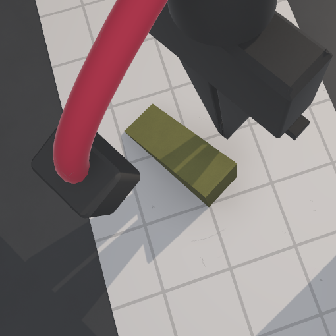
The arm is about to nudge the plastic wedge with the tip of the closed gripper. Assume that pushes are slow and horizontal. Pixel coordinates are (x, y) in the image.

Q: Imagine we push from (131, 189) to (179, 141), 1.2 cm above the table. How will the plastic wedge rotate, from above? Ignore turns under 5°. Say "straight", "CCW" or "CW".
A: CW
